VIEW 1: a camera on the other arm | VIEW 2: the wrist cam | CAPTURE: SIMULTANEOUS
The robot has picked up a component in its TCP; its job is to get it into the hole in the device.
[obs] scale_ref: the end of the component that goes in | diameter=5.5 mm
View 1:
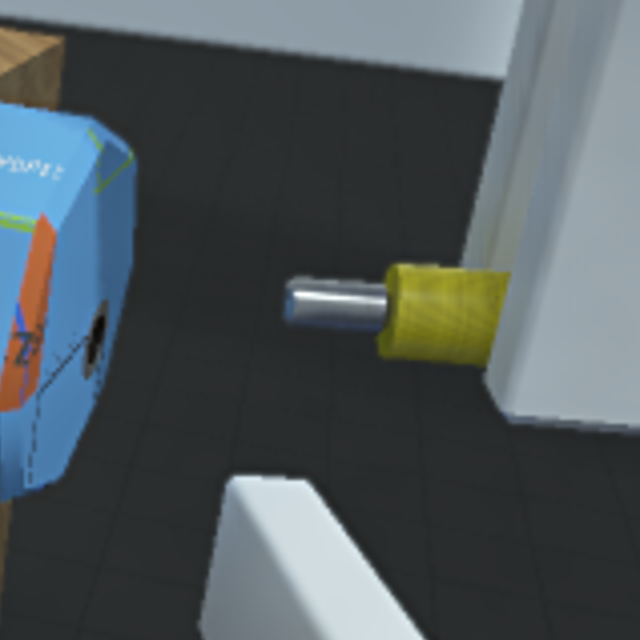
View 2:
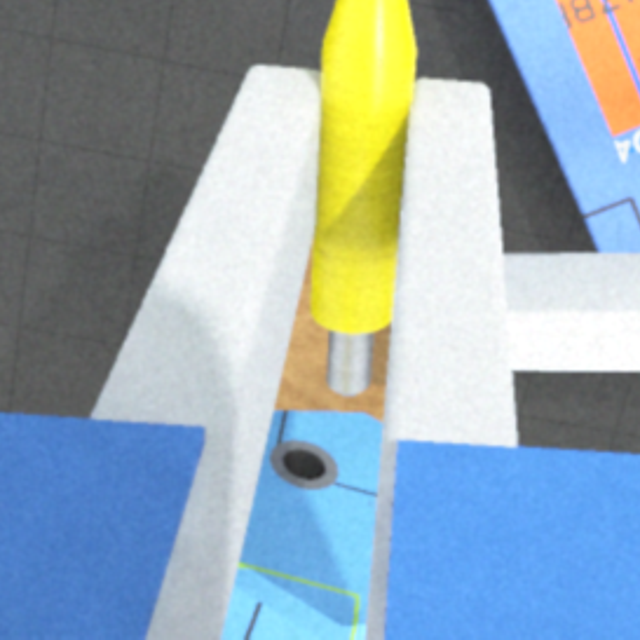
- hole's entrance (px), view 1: (95, 339)
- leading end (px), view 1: (284, 302)
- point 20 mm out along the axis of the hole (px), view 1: (264, 378)
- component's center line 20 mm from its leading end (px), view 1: (474, 317)
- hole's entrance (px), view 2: (304, 464)
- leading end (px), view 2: (348, 385)
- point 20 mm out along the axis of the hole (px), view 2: (349, 344)
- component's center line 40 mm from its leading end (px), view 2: (367, 85)
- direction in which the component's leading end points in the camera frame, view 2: [-0.09, 0.93, 0.36]
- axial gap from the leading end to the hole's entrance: 20.4 mm
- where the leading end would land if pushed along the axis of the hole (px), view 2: (299, 514)
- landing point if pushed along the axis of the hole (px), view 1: (105, 264)
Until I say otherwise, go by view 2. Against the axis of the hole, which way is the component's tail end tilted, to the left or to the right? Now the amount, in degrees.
left, 14°
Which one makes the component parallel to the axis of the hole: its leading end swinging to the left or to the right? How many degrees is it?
left, 14°
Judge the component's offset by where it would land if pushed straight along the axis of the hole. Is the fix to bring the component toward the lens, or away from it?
Away from the lens, 9.5 mm.
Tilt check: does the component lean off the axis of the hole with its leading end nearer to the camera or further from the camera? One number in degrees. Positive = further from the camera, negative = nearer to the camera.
4
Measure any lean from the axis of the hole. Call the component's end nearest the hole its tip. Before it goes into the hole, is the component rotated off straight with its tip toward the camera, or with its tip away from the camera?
It's rotated with its tip away from the camera.
